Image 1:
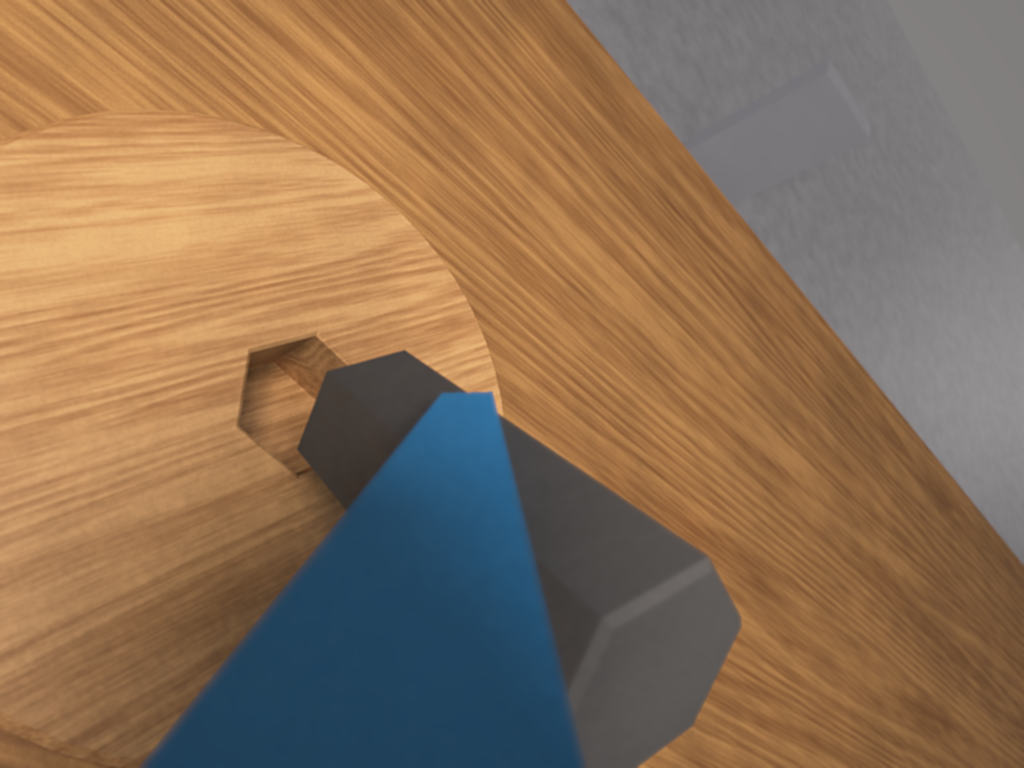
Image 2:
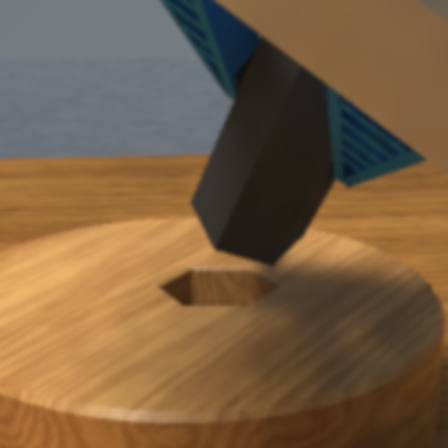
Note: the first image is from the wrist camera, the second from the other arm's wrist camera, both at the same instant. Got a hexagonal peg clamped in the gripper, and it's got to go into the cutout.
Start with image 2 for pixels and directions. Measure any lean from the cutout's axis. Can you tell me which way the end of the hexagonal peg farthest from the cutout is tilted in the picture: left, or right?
Right
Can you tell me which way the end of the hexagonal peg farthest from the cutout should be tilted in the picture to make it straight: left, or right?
Left
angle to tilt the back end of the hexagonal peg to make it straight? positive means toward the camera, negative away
-30°
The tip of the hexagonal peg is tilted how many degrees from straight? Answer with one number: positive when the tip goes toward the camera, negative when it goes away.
-30°
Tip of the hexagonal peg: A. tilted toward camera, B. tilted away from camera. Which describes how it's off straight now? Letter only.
B
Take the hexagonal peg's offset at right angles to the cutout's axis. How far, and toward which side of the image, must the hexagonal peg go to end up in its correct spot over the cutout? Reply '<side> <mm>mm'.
left 8.6mm
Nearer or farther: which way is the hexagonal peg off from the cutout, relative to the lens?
Nearer
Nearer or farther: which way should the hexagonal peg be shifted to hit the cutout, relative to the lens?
Farther
